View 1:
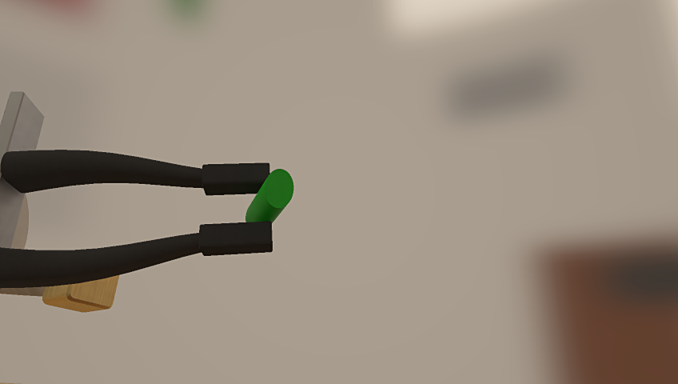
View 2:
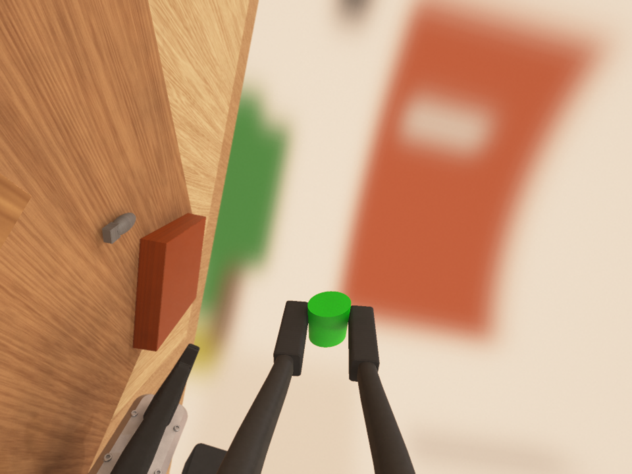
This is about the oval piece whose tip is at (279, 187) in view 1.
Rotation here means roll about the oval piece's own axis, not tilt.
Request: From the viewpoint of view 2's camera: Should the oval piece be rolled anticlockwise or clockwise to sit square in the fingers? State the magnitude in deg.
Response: 12° clockwise
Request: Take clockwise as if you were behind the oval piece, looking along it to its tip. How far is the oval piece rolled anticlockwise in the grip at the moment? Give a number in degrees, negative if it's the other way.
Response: 12
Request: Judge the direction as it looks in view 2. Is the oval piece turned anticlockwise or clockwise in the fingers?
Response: anticlockwise
